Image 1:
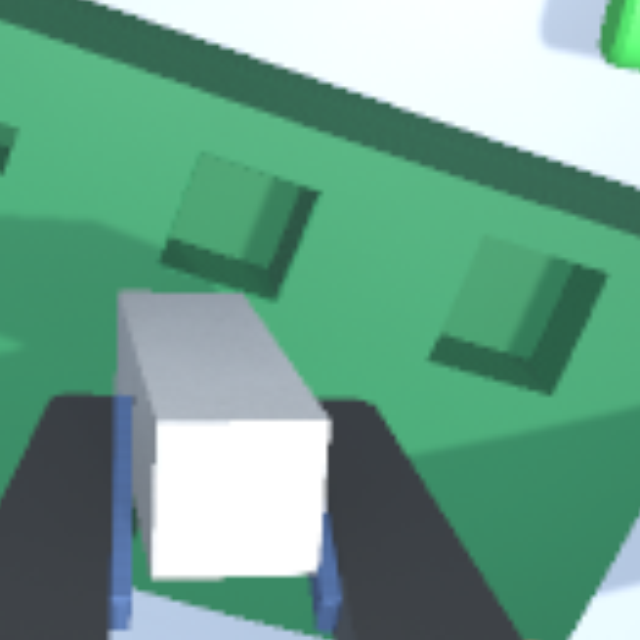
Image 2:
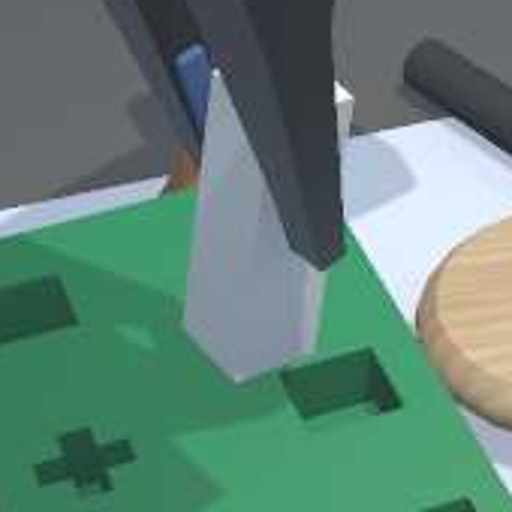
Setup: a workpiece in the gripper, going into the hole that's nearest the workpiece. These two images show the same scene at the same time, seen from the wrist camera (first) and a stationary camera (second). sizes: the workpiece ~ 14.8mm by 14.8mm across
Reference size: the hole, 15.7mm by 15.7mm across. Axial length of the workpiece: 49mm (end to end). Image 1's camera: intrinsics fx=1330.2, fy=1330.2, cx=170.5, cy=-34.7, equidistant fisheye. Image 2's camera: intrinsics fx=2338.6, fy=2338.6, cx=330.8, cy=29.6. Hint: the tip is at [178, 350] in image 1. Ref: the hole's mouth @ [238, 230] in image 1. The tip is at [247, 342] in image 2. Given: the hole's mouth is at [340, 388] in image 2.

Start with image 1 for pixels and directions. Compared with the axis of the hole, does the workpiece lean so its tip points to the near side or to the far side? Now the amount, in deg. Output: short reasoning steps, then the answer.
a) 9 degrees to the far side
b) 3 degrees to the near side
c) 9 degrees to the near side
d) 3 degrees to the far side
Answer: Tip at [178, 350]
30 mm back along its center line: [211, 432]
If it were straight, that would be at [180, 477]
The difference has a component of 39.3 px to the near side
At about 8.61 px/mm, that's 39.3 / 8.61 = 4.6 mm
Its rear end leans asin(4.6 / 30) = 9° that way, so its tip points to the far side
Answer: a
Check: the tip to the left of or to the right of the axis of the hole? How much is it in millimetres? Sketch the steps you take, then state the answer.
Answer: Tip at [178, 350], hole at [238, 230]
Gap along the axis ≈ 11.4 mm
Pushed straight in, it lands at [177, 312]
Its miss has a component of 67.8 px left
Scale that way ≈ 7.9 px/mm
Offset = 67.8 / 7.9 = 8.6 mm
Answer: 8.6 mm left
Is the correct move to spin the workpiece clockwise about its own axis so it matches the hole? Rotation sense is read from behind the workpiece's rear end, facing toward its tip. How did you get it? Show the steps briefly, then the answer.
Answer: Across its tip, its midline runs from [119, 350] to [235, 350]
Matched to the hole, that would run from [123, 333] to [232, 366]
So it's rolled about 17° counterclockwise
Answer: Yes
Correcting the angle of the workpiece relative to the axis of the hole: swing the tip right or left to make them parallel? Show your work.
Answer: Tip at [178, 350]
30 mm back along its center line: [211, 432]
If it were straight, that would be at [180, 477]
The difference has a component of 34.9 px right
At about 10.14 px/mm, that's 34.9 / 10.14 = 3.4 mm
Its rear end leans asin(3.4 / 30) = 7° that way, so its tip points left
Answer: Right
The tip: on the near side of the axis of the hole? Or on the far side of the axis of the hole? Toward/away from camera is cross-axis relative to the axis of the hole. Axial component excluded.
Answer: Far side
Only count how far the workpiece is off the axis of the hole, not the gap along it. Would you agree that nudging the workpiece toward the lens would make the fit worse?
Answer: No
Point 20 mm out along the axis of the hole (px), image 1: [248, 291]
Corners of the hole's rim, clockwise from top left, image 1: [201, 153], [319, 193], [274, 302], [158, 265]
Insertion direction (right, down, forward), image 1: [0.00, -0.15, 0.99]
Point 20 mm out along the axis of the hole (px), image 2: [331, 290]
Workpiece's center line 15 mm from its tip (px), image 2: [258, 265]
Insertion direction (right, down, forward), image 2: [0.07, 0.84, 0.54]
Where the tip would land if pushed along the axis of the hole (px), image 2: [253, 397]
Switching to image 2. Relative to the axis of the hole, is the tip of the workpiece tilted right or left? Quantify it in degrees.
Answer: 11 degrees left
